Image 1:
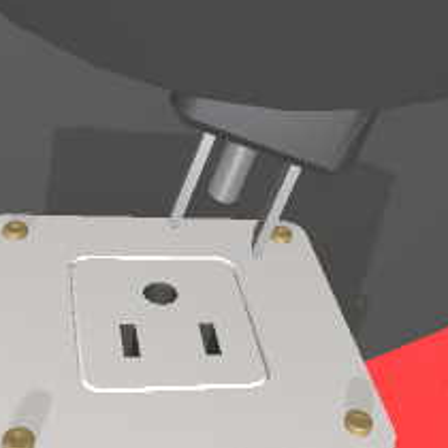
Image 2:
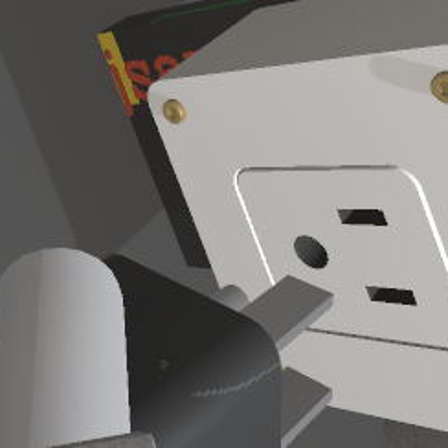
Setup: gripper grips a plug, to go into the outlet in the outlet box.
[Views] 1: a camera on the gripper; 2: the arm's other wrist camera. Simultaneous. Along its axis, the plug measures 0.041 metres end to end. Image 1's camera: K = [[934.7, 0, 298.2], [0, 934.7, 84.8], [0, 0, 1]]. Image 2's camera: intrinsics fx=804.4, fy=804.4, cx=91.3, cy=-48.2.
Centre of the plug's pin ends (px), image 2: [275, 318]
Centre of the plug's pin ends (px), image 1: [218, 214]
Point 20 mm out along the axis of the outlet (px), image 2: [281, 340]
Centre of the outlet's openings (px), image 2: [344, 254]
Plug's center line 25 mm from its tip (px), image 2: [148, 421]
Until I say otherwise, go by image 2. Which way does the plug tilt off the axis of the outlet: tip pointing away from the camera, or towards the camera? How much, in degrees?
Away, 6°
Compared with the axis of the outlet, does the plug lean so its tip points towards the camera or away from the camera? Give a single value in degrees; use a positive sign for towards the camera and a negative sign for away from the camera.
-6
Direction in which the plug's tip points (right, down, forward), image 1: [-0.38, 0.86, 0.33]
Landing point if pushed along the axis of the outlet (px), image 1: [194, 324]
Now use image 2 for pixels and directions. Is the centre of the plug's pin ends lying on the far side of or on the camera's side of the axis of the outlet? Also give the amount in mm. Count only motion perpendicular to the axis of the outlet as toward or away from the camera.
Camera's side, 4.3 mm
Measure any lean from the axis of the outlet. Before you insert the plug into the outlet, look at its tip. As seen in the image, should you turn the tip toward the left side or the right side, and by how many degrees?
The left side, 9 degrees
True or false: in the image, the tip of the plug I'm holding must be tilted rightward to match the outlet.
False
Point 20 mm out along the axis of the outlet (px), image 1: [185, 215]
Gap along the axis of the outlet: 21.5 mm
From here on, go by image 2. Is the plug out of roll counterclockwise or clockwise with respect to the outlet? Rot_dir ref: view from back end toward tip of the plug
Clockwise
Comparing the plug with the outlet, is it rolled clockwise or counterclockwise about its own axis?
Clockwise
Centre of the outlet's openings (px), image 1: [165, 317]
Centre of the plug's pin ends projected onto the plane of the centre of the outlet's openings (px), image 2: [345, 227]
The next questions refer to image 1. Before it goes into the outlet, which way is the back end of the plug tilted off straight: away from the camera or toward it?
The back end is tilted 4° away from the camera.
